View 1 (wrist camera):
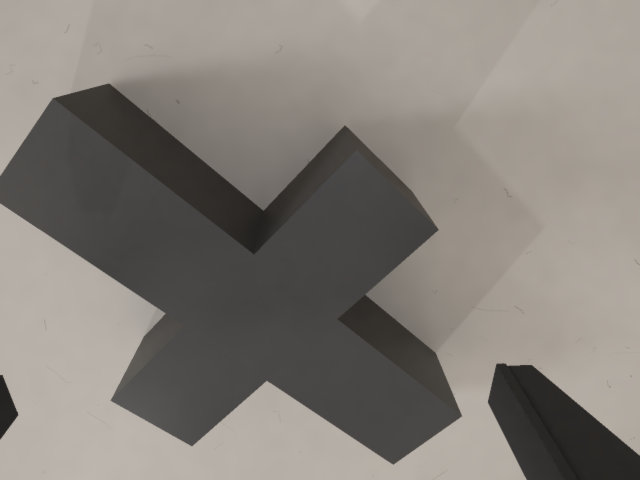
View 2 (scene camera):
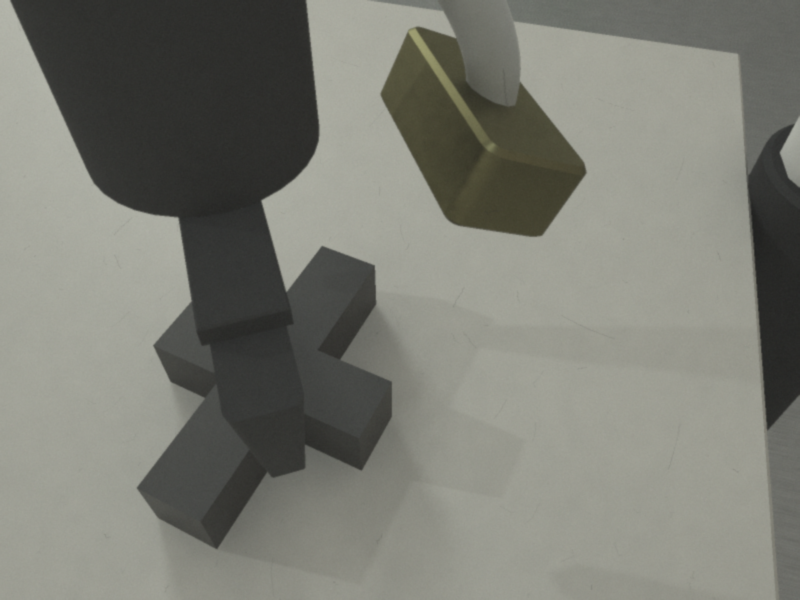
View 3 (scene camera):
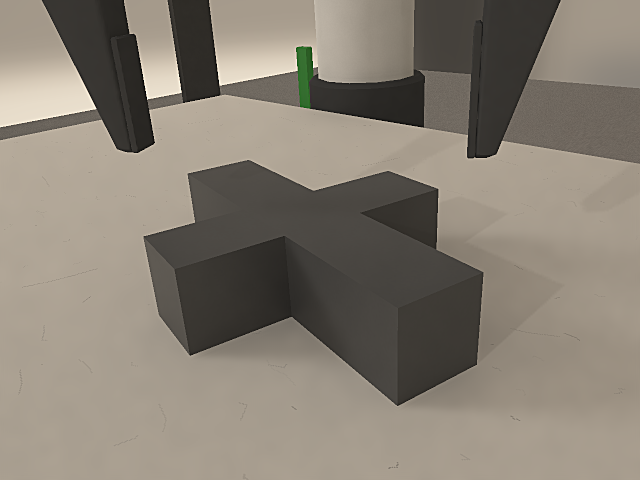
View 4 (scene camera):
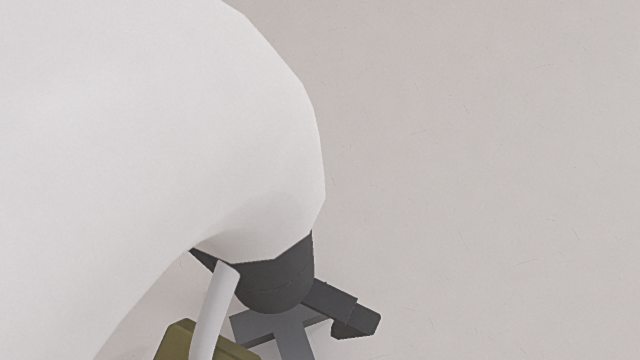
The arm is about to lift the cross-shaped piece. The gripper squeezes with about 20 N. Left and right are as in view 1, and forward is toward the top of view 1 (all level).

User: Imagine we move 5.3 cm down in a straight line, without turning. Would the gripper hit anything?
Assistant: Yes
